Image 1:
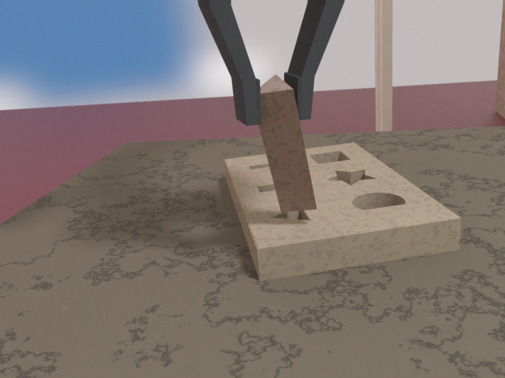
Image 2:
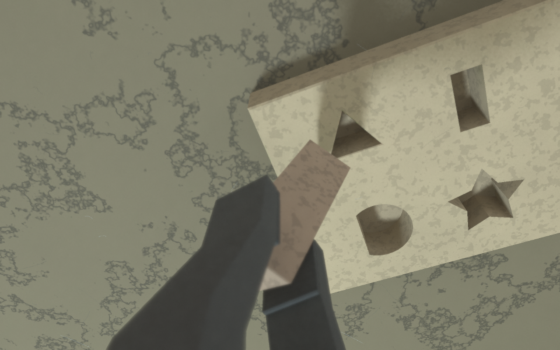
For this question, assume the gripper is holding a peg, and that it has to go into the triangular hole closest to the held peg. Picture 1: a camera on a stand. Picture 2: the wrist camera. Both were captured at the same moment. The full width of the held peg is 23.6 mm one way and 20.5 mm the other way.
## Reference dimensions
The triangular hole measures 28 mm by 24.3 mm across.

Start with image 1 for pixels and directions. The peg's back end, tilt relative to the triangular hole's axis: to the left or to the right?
Left

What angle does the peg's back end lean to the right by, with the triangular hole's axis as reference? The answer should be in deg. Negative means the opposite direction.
-7

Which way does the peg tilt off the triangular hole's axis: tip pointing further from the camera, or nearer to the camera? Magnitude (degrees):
Further, 19°

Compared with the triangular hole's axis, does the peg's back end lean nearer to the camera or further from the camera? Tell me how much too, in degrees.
Nearer, 19°

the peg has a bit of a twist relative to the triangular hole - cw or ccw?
ccw

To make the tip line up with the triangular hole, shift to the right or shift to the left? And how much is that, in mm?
Left, 4.3 mm

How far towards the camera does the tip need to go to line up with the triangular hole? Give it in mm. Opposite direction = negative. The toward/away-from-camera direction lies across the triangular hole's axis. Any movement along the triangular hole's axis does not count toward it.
-15.9

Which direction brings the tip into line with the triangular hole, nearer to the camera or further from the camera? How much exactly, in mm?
Further, 15.9 mm
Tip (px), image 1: [299, 204]
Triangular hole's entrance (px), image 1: [293, 214]
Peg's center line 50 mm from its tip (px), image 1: [285, 142]
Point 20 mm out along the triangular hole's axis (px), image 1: [292, 187]
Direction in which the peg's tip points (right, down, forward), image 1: [0.22, 0.76, 0.62]
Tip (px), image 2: [323, 163]
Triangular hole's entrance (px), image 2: [351, 139]
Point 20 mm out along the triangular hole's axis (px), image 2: [357, 157]
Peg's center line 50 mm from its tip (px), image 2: [289, 212]
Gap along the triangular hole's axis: 13.7 mm
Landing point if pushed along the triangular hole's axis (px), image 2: [320, 150]
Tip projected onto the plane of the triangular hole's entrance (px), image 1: [300, 223]
